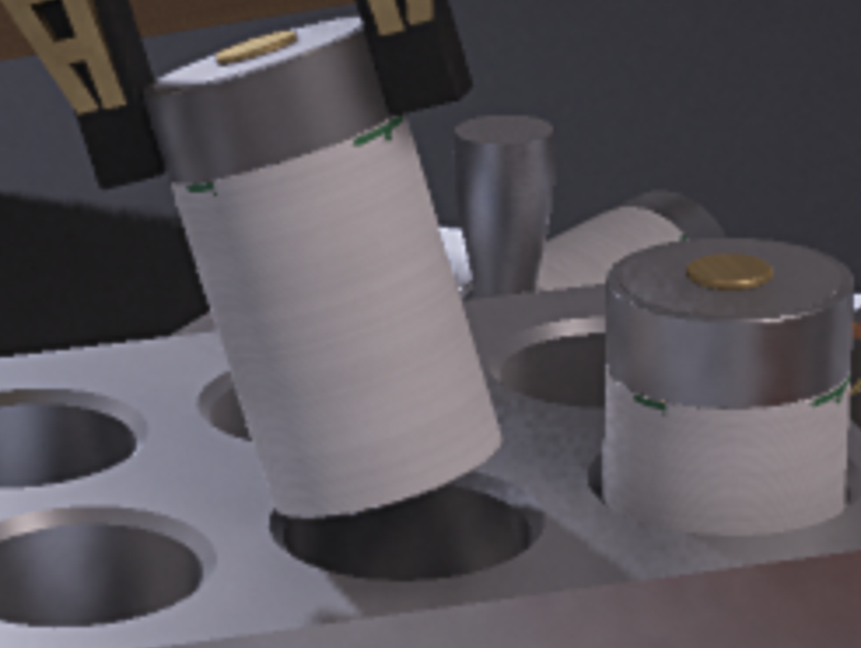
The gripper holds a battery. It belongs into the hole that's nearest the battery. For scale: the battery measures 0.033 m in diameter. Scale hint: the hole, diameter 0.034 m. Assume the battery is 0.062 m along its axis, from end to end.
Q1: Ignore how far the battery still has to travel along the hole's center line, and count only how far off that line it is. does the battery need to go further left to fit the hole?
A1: no

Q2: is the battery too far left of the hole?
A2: yes

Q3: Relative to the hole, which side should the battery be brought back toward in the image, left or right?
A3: Right

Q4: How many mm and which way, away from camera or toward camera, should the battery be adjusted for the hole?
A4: 5.2 mm toward the camera.

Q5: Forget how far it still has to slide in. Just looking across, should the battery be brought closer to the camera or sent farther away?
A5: closer

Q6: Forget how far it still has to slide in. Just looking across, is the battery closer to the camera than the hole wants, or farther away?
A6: farther away

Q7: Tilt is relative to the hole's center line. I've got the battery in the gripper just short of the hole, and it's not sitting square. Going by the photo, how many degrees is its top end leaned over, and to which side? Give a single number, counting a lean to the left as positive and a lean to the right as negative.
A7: 15.3°

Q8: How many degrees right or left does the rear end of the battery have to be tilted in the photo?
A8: 15.3° right.

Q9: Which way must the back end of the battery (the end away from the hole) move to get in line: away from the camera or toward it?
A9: Toward it

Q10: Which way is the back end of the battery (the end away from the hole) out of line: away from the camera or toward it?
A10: Away from the camera

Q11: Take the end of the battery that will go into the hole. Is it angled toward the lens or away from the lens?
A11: Toward the lens
